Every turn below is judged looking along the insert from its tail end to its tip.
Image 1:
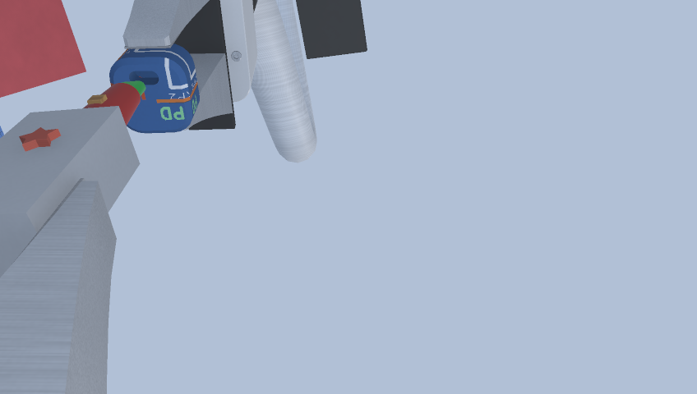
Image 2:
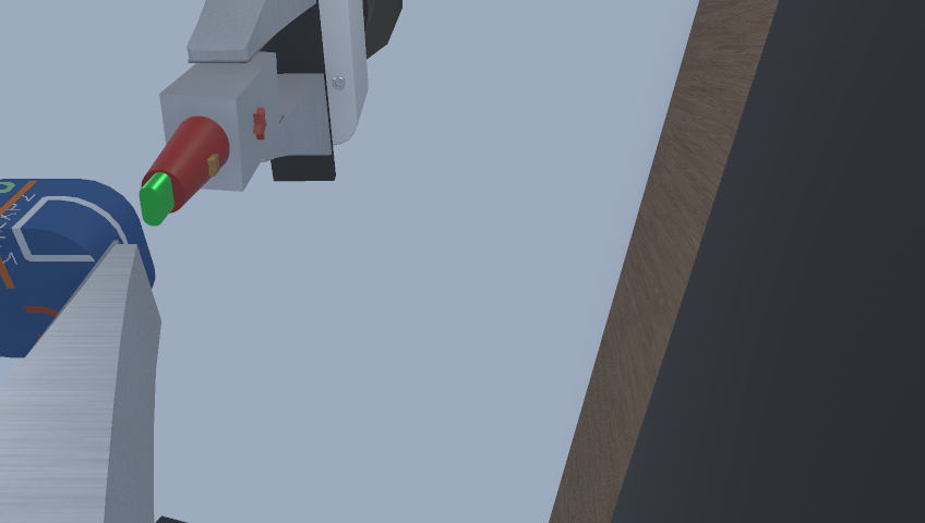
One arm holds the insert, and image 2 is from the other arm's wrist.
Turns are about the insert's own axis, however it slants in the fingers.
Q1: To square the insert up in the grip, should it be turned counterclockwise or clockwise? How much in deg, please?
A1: 5 degrees clockwise
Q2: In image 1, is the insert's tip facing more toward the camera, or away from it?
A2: Away
